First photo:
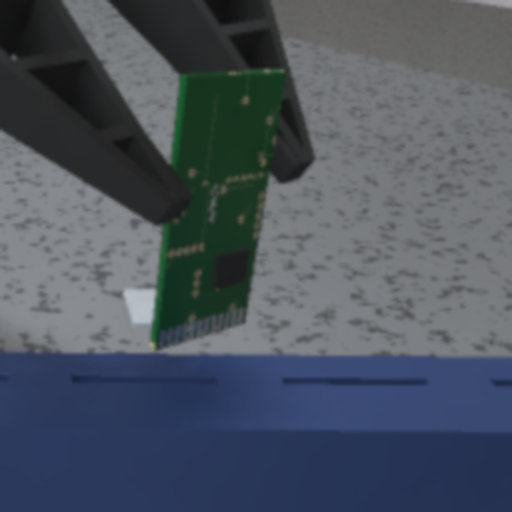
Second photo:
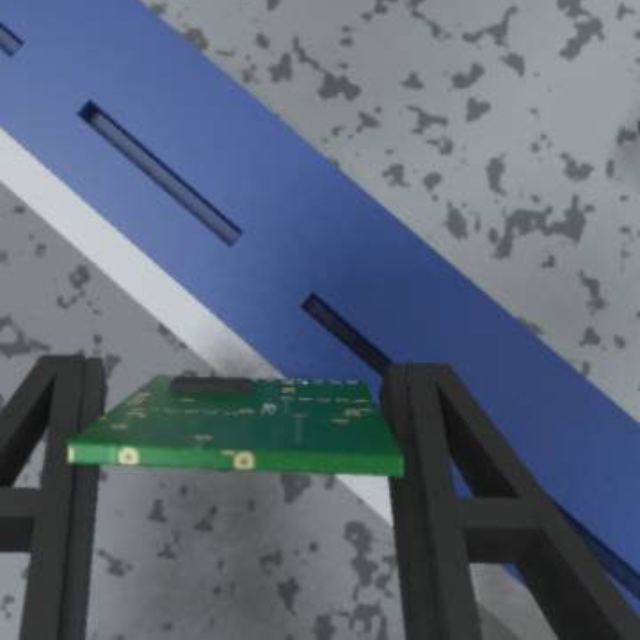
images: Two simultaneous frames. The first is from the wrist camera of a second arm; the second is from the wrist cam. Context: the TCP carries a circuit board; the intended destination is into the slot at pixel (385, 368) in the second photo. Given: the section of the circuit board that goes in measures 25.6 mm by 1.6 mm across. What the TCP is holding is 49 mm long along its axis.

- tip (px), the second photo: (260, 384)
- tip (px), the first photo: (199, 336)
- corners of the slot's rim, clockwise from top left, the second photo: (312, 292), (472, 431), (460, 445), (300, 306)
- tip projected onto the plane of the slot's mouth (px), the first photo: (198, 346)

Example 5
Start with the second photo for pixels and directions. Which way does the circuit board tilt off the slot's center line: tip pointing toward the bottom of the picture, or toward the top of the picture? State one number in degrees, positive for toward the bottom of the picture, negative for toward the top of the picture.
-2

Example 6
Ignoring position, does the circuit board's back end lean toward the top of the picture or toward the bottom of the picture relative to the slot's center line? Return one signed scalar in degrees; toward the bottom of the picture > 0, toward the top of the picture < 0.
2

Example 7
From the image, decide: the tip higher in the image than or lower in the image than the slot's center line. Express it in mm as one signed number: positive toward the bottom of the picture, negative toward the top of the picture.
1.8

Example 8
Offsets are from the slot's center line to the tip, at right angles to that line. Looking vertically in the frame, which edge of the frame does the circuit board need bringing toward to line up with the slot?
The top edge
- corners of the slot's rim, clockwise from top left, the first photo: (73, 374), (217, 376), (218, 382), (73, 381)

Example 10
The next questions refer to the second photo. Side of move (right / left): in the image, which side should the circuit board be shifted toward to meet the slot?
Right

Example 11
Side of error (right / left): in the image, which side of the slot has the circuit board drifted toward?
Left
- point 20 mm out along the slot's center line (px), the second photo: (420, 380)
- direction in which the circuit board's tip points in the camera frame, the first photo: [-0.06, 0.90, 0.43]
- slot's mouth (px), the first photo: (145, 378)
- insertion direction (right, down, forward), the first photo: [0.00, 0.86, 0.52]

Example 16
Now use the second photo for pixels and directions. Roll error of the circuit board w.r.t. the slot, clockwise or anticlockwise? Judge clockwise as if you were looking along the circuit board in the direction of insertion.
anticlockwise

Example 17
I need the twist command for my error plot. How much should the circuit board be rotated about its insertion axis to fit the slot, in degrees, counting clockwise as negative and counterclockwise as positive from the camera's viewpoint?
-40°
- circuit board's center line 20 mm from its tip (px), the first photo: (212, 236)

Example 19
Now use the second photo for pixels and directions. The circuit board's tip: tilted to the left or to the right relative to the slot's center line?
right
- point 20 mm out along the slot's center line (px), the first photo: (151, 279)
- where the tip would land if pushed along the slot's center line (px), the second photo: (259, 382)
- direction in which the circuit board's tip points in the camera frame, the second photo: [0.11, 0.09, 0.99]
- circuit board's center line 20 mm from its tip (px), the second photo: (251, 406)

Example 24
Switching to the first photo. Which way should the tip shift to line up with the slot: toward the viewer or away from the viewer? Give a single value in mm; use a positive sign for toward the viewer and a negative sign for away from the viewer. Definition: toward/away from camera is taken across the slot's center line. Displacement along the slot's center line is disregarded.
13.2

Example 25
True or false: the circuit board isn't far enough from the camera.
False
